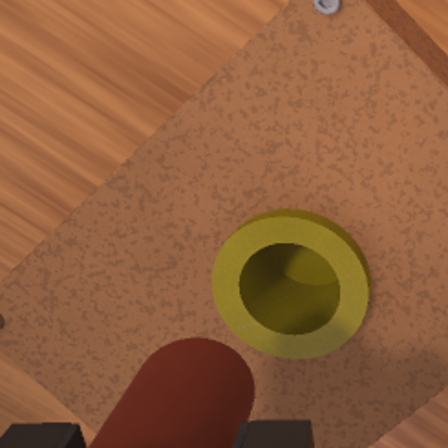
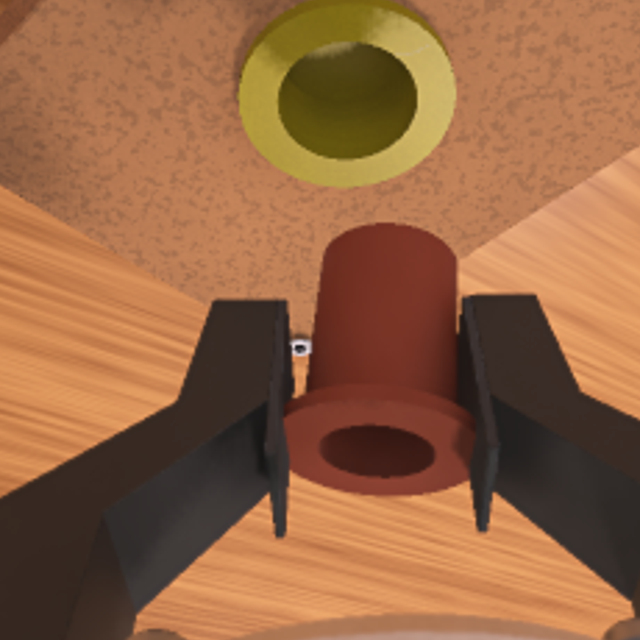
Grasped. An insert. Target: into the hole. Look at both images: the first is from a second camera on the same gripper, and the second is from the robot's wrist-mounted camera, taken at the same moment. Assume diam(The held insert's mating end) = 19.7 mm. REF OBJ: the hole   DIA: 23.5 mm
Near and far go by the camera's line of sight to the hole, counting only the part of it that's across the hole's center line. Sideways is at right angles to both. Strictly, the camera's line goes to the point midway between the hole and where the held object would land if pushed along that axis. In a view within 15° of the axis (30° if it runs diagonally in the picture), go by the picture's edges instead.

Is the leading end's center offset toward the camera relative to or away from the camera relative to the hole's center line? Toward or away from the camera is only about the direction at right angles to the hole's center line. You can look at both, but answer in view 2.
away
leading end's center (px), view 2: (389, 267)
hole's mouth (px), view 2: (347, 104)
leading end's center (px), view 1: (194, 393)
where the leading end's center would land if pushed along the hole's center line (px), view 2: (373, 129)
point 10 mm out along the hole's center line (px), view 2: (351, 141)
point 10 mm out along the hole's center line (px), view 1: (273, 322)
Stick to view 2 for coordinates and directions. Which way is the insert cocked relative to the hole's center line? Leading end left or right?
right
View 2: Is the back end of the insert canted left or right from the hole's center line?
left
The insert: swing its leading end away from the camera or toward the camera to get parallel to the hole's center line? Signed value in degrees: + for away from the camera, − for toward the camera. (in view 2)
5.0
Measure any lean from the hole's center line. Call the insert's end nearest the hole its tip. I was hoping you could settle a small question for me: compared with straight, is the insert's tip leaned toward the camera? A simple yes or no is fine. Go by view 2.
Yes
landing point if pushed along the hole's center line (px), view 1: (269, 267)
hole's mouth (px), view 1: (289, 289)
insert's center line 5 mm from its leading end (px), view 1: (182, 418)
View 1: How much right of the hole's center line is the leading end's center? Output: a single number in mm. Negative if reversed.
-6.4
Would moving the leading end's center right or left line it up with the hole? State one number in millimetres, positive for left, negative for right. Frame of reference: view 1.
-6.4
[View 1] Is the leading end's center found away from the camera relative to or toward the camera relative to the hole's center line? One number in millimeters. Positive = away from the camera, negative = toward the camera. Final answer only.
-2.6
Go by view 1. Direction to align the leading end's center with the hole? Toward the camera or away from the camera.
away
